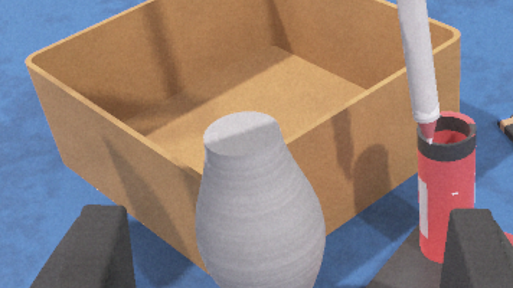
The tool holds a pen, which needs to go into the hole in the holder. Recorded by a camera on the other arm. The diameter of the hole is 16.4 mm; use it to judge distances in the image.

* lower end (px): (430, 143)
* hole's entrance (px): (446, 128)
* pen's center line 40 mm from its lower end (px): (415, 32)
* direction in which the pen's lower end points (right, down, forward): [0.17, 0.77, 0.62]
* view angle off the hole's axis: 55 deg
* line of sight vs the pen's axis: 58 deg
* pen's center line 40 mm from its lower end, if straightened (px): (428, 35)
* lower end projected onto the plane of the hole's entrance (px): (430, 148)
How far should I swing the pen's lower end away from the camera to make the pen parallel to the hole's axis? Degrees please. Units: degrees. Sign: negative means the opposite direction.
+3
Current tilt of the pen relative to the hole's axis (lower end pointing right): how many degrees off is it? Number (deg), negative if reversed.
+6
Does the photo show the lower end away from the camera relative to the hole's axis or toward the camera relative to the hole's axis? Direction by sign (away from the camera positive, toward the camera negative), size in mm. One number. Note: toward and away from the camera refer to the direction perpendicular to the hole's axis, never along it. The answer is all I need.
-11.4
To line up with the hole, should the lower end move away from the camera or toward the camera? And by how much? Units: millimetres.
away, 11.4 mm
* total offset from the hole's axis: 12.7 mm
